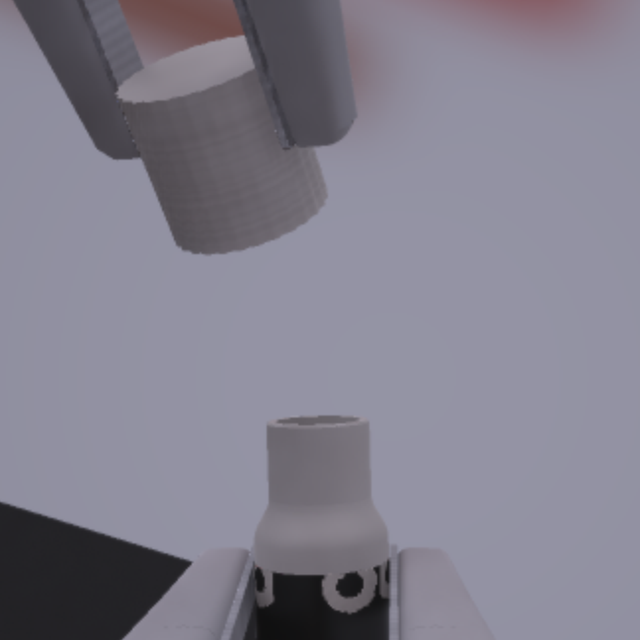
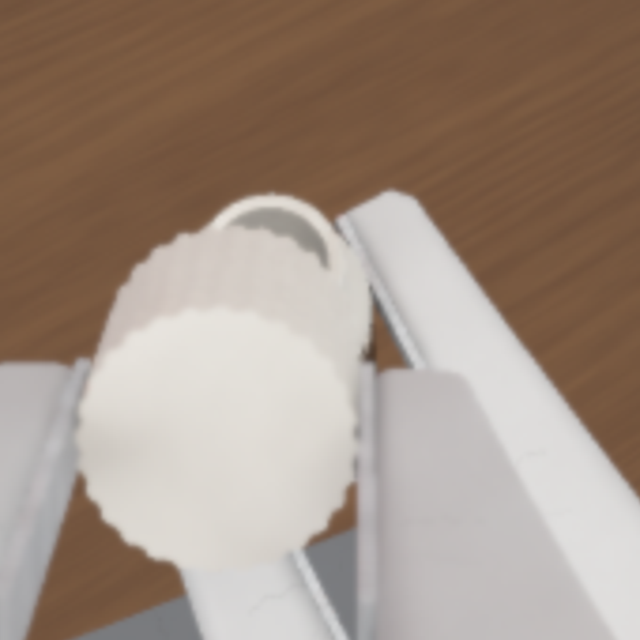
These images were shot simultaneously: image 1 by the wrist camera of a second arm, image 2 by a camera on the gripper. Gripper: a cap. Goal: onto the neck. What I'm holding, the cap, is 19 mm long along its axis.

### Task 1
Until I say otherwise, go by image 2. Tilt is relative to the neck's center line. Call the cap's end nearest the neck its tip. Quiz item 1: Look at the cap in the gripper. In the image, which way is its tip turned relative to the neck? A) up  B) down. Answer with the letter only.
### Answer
A
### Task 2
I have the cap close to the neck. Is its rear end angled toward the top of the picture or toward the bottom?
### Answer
Bottom
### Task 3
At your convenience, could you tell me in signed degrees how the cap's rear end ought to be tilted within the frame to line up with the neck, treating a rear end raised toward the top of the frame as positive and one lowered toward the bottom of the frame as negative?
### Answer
+31.4°
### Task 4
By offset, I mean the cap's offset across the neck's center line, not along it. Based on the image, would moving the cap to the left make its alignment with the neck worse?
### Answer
Yes
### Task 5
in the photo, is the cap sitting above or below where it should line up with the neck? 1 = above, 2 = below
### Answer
2
